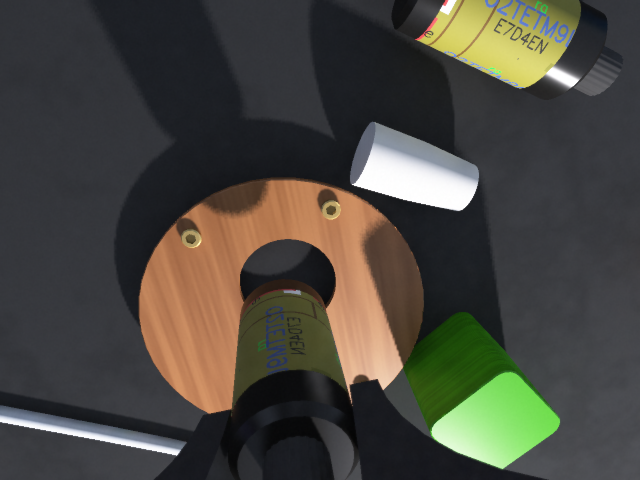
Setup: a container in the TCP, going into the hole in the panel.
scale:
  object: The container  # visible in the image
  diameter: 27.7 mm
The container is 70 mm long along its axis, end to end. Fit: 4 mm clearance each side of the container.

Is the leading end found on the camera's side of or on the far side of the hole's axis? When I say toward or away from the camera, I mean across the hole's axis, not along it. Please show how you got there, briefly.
Leading end at (283, 314), hole at (288, 284)
Gap along the axis ≈ 20.3 mm
Pushed straight in, it lands at (283, 286)
Its miss has a component of 2.2 px away from the camera
Scale that way ≈ 2.44 px/mm
Offset = 2.2 / 2.44 = 0.9 mm
=> far side

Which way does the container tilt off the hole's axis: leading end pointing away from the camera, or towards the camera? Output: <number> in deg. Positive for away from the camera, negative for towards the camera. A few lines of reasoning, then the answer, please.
Leading end at (283, 314)
50 mm back along its center line: (294, 432)
If it were straight, that would be at (284, 431)
The difference has a component of 2.2 px away from the camera
At about 3.58 px/mm, that's 2.2 / 3.58 = 0.6 mm
Its back end leans asin(0.6 / 50) = 1° that way, so its leading end points towards the camera
=> -1

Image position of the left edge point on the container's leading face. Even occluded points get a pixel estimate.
(246, 316)

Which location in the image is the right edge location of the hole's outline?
(336, 282)

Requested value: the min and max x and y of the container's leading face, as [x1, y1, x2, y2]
[246, 282, 319, 345]

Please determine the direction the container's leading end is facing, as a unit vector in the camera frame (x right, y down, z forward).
[-0.12, -0.36, 0.93]

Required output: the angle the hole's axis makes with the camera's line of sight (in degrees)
26°

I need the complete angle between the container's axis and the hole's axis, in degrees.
2°
